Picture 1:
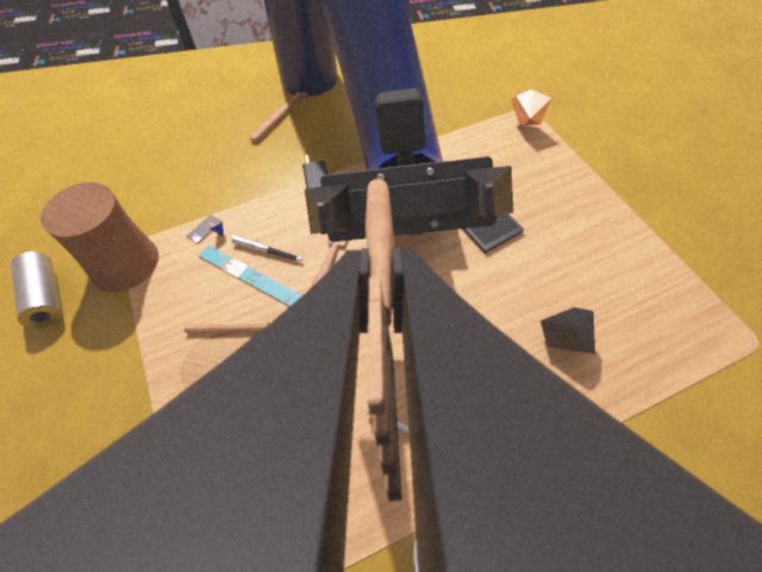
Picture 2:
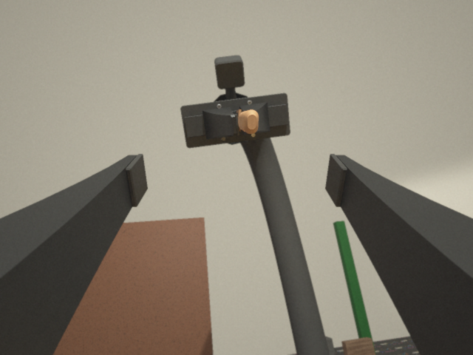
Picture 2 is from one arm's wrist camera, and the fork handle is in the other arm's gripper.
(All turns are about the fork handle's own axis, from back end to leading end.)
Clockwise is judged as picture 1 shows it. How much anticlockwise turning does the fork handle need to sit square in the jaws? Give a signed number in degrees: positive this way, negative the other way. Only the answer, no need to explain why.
-9
